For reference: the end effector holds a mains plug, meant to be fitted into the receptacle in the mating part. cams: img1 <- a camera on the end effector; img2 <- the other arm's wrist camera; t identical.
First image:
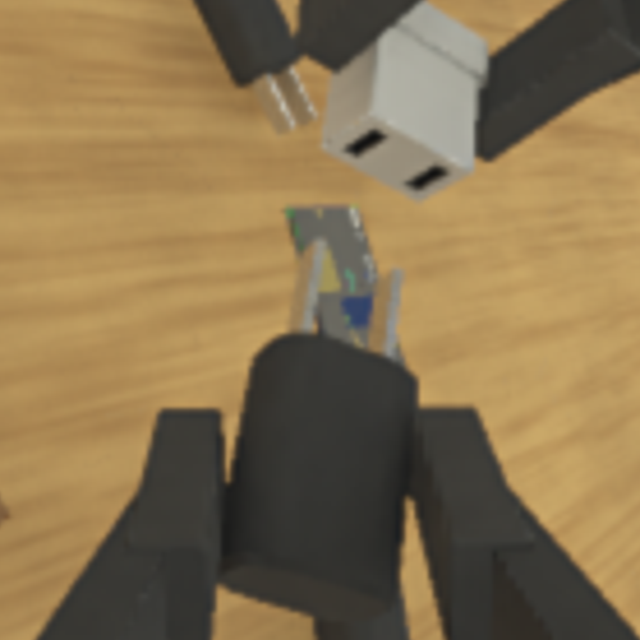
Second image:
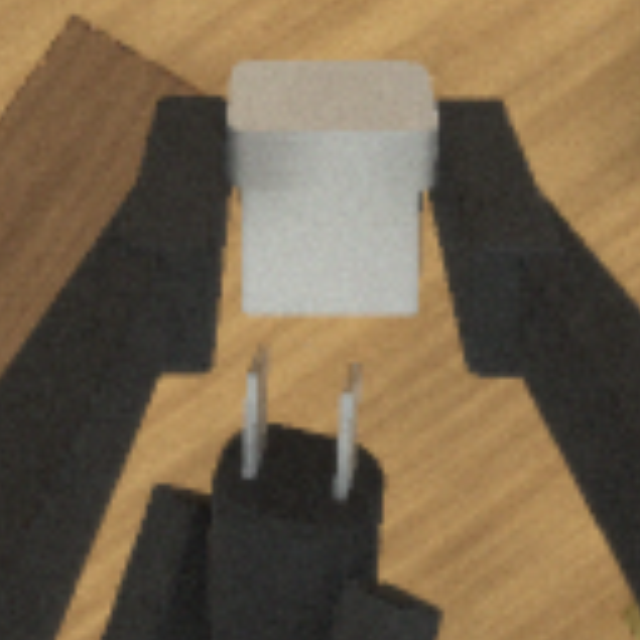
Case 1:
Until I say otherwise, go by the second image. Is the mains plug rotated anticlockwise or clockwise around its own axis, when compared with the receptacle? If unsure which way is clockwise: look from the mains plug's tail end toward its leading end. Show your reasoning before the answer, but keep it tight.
Across its leading end, its midline runs from (252, 356) to (357, 379)
Matched to the receptacle, that would run from (251, 365) to (358, 369)
So it's rolled about 14° anticlockwise
Final answer: Anticlockwise
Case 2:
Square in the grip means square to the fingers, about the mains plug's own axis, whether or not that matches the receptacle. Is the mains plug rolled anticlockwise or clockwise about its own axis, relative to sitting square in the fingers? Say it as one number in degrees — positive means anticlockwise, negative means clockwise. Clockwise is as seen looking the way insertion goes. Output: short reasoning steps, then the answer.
Across its leading end, its midline runs from (252, 356) to (357, 379)
Square in the fingers, that would run from (262, 343) to (349, 393)
So it's rolled about 23° clockwise
Final answer: -23
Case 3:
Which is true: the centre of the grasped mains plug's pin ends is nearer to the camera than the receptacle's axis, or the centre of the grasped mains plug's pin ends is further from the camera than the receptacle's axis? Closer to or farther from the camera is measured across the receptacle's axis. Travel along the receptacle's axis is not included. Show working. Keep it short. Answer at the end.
The second image: leading end at (304, 367), receptacle at (328, 281)
The first image: leading end at (351, 261), receptacle at (396, 161)
Let g be the gap along the axis, d the offset away from the second image's camera, and s the offset to the right in the second image
s ≈ -3.0 mm
In the second image it looks 10.8 mm out along the axis: 0.79 g - 0.61 d - 0.01 s = 10.8
In the first image it looks 15.4 mm out along the axis: 0.82 g + 0.46 d + 0.34 s = 15.4
Solving: g = 17.3 mm, d = 4.8 mm
Final answer: Further
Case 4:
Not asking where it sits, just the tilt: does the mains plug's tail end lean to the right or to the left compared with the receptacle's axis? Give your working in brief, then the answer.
Leading end at (304, 367)
30 mm back along its center line: (295, 545)
If it were straight, that would be at (303, 545)
The difference has a component of 8.4 px to the left
At about 7.18 px/mm, that's 8.4 / 7.18 = 1.2 mm
Its tail end leans asin(1.2 / 30) = 2° that way, so its leading end points to the right
Final answer: Left
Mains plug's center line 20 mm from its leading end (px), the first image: (333, 384)
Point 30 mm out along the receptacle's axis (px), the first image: (380, 335)
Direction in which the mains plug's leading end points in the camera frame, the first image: [0.16, -0.79, 0.59]
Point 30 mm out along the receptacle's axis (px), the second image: (326, 474)
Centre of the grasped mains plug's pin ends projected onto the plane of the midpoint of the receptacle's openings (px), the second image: (305, 256)
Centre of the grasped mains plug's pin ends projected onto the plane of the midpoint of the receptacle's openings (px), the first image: (362, 165)
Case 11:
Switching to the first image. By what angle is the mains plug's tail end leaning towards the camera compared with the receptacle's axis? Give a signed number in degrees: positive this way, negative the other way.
1
